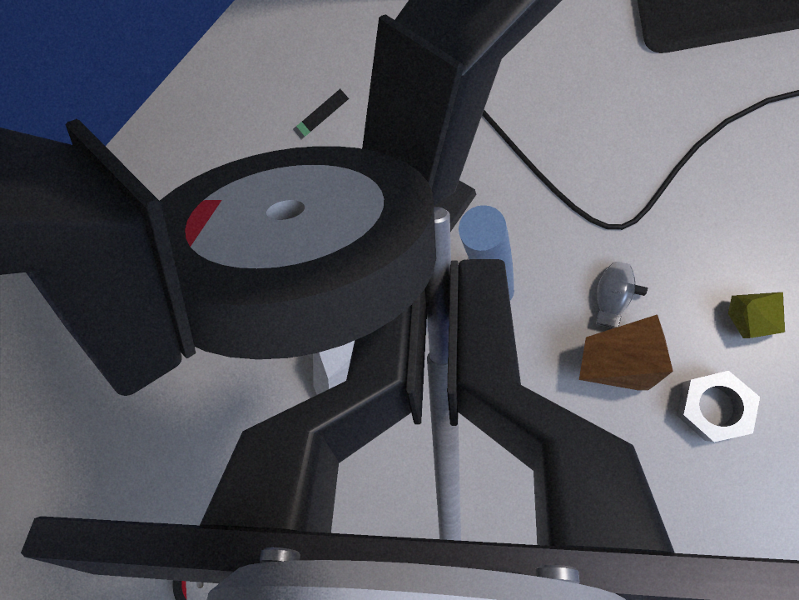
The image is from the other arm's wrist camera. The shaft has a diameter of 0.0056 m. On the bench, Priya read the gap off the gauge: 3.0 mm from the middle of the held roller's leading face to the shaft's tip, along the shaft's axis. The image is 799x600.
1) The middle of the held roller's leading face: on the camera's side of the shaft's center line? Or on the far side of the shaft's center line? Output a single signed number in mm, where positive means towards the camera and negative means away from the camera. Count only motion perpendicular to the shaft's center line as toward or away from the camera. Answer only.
15.2
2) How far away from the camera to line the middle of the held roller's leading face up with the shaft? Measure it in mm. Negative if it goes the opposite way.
15.2
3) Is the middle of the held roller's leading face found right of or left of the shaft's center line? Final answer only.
left
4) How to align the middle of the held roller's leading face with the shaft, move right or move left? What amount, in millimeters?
24.8 mm right
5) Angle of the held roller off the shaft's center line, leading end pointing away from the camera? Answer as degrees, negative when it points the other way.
0
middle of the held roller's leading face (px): (298, 263)
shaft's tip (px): (434, 213)
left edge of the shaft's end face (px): (422, 214)
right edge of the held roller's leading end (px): (434, 246)
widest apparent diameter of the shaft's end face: 25 px
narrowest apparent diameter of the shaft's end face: 13 px
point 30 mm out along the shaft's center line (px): (426, 45)
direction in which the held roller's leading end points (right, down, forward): [0.08, 0.78, 0.63]
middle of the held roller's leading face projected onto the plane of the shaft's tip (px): (301, 278)
